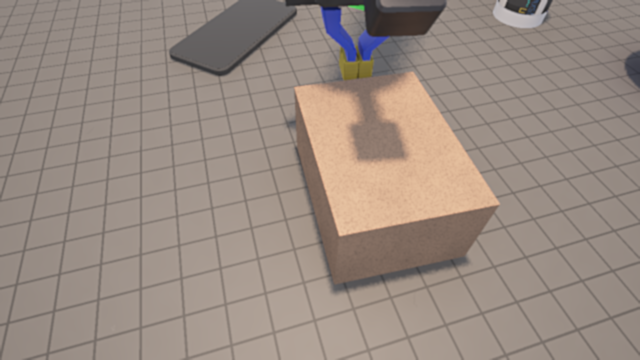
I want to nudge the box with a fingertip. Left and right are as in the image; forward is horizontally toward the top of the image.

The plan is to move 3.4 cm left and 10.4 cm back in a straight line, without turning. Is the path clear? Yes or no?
No
